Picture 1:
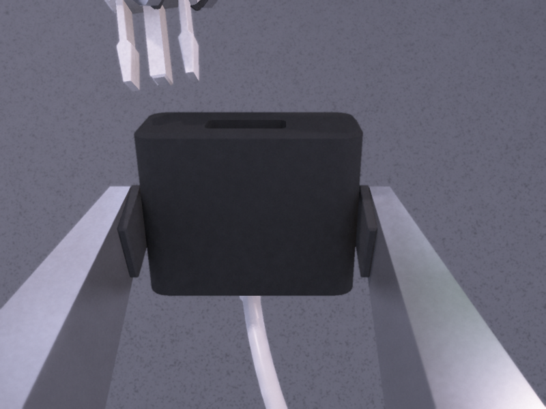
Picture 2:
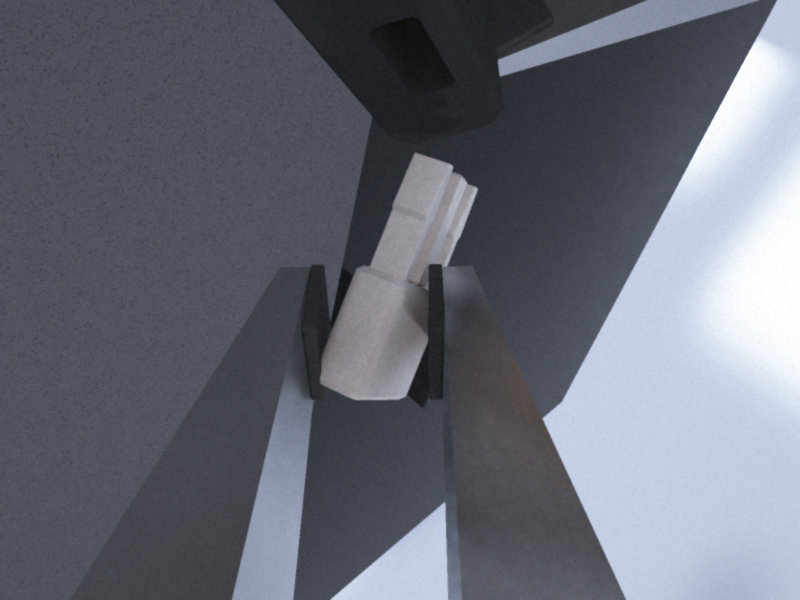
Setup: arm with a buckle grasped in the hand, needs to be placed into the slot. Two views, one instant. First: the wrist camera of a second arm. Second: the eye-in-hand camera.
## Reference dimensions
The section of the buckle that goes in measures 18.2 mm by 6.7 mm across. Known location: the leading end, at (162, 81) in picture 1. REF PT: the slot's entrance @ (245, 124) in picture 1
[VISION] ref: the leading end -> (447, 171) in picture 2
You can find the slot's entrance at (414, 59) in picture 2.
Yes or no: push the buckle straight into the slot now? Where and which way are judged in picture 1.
No. Tilt the buckle's tail end 3° to the right and 32° nearer to the camera, pivoting on its leading end. Move the buckle 19 mm to the right and 5 mm nearer to the camera. Then slide it straight in.
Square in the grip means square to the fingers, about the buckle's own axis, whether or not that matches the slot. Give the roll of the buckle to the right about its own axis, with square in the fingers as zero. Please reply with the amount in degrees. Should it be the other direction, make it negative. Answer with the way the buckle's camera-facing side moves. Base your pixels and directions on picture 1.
22
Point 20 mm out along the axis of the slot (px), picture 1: (243, 36)
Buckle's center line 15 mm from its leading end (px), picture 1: (155, 21)
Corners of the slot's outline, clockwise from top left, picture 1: (207, 120), (285, 120), (286, 128), (203, 128)
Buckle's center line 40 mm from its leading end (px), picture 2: (361, 389)
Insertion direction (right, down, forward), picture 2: [-0.08, -0.95, 0.29]
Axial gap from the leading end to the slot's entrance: 10 mm
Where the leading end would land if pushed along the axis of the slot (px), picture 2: (442, 121)
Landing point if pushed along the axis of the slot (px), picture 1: (165, 122)
